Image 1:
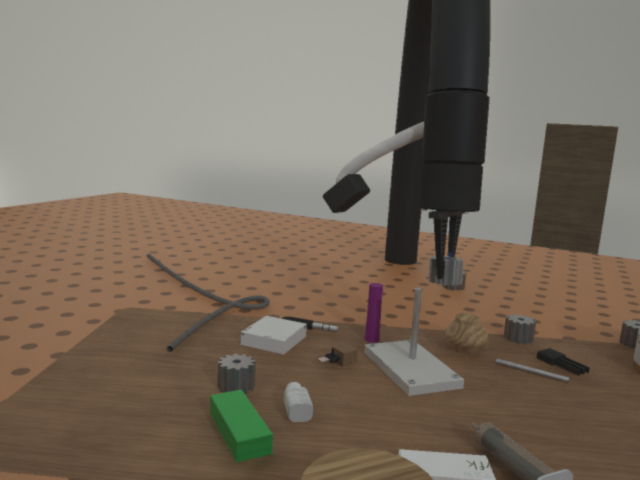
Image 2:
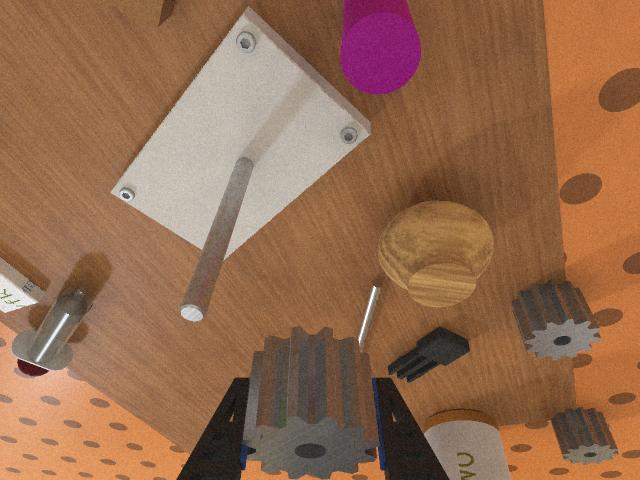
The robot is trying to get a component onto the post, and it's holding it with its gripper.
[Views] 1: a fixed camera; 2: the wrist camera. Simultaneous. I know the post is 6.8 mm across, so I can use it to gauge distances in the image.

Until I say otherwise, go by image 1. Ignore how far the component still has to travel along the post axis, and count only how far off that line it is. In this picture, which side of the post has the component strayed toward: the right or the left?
It has strayed toward the right.
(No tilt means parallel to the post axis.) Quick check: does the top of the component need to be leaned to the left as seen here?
No.
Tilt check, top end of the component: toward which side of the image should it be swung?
Right
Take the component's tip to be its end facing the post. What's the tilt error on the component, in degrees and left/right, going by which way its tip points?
2° right
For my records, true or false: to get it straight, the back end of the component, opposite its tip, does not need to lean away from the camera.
True
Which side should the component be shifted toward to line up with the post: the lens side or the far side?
the lens side
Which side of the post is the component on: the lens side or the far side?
the far side
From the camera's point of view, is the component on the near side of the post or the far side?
The far side.
